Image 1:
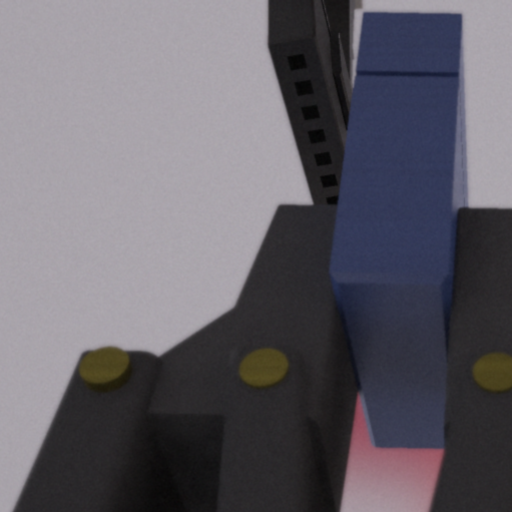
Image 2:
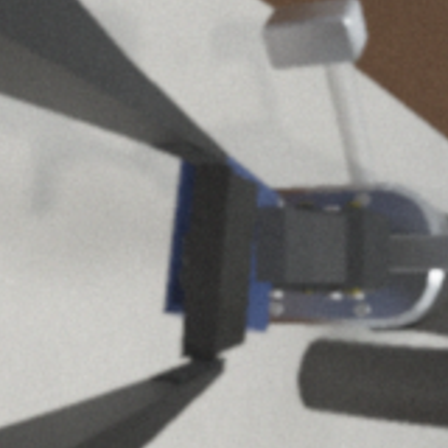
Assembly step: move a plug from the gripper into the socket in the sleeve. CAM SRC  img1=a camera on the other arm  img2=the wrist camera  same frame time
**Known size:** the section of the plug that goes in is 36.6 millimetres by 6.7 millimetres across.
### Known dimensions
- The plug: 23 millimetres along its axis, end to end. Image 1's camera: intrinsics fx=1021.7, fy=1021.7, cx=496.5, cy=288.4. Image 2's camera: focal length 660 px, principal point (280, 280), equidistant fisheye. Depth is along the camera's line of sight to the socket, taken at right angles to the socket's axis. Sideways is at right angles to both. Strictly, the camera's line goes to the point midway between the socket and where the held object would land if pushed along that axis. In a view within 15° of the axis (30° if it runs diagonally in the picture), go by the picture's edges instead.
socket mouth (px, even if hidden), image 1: (422, 127)
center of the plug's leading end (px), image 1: (320, 147)
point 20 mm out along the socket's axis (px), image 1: (430, 24)
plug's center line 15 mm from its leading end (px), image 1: (316, 90)
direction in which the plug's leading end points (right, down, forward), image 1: [0.15, 0.70, -0.70]
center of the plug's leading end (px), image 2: (238, 262)
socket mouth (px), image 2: (191, 229)
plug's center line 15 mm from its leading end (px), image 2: (217, 262)
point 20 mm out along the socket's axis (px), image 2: (146, 205)
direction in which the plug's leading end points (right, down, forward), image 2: [0.22, -0.02, 0.97]
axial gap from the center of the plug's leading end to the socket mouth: 4.2 mm
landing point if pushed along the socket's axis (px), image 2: (246, 266)
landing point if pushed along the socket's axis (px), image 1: (316, 170)

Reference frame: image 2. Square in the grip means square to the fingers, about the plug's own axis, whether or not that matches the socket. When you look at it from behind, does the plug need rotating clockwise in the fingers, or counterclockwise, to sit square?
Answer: counterclockwise

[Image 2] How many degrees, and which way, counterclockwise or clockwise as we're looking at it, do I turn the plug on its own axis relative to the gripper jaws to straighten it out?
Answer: 4.5 degrees counterclockwise

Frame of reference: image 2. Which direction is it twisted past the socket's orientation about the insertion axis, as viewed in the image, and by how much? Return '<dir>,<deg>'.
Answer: clockwise,4.5

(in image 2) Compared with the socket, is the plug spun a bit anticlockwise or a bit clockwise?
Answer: clockwise

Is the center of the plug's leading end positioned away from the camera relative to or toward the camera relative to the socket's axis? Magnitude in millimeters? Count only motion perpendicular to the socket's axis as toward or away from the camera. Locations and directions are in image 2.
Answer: toward, 18.4 mm

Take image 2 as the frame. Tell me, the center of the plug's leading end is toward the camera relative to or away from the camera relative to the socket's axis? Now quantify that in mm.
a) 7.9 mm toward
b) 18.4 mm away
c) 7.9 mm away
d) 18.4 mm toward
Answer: d

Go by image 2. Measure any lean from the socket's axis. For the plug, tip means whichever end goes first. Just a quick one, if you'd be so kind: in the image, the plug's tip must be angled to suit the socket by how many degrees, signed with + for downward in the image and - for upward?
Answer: +6.9°

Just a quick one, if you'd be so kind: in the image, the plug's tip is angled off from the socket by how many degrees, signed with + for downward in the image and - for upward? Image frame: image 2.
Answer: -6.9°

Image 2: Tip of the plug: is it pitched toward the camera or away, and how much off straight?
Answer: Away, 14.2°

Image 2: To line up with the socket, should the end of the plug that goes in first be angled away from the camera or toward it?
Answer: toward
